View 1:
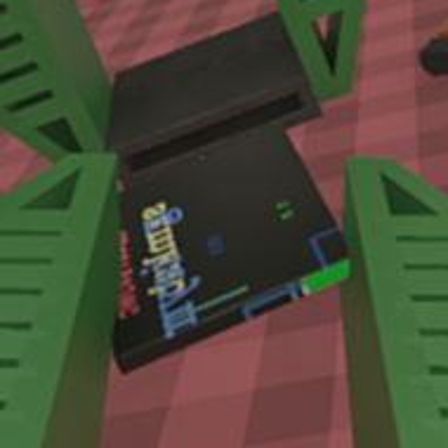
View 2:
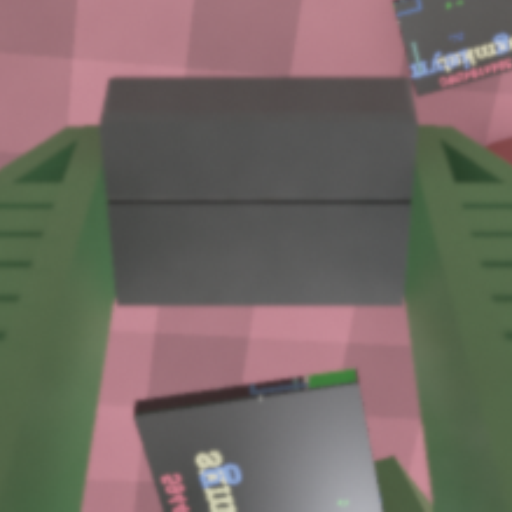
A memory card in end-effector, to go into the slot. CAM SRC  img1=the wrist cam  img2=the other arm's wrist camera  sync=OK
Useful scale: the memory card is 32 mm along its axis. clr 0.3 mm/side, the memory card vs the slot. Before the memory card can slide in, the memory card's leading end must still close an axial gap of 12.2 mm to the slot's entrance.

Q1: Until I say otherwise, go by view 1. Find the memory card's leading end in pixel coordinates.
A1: (192, 168)
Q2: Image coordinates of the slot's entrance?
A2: (213, 134)
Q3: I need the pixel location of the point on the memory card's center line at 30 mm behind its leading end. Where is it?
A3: (235, 304)
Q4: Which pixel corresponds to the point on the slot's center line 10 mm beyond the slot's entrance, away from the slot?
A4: (214, 175)
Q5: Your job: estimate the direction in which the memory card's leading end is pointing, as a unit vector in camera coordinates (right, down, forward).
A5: [-0.17, -0.26, 0.95]
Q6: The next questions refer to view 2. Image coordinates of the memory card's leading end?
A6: (244, 390)
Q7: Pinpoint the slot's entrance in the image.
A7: (260, 283)
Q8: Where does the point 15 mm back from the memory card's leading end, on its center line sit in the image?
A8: (268, 485)
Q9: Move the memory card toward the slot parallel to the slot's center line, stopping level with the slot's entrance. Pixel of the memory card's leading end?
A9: (243, 307)
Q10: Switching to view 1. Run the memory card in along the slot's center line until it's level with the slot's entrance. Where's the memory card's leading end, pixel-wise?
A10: (192, 119)
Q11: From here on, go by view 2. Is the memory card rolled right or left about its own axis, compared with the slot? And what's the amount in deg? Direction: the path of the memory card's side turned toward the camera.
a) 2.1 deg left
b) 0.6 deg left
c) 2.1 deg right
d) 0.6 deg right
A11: c
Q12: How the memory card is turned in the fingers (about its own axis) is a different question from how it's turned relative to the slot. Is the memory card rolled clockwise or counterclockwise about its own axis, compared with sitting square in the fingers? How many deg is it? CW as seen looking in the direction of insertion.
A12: counterclockwise, 21.2 deg
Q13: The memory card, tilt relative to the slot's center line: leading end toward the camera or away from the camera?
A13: away
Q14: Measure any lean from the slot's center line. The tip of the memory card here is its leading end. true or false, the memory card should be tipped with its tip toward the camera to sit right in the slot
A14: true
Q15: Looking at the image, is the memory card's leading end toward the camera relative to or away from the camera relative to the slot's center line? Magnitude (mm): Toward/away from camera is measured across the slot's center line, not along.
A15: toward, 3.1 mm
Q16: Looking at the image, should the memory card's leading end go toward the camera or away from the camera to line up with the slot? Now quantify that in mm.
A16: away, 3.1 mm
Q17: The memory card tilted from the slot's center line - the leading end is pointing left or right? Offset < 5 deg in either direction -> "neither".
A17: left
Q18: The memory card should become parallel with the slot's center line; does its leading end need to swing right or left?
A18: right
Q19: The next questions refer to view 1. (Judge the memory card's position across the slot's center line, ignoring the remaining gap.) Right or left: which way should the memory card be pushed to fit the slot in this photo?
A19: It should be pushed to the right.
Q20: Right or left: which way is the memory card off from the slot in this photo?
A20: It's off to the left.
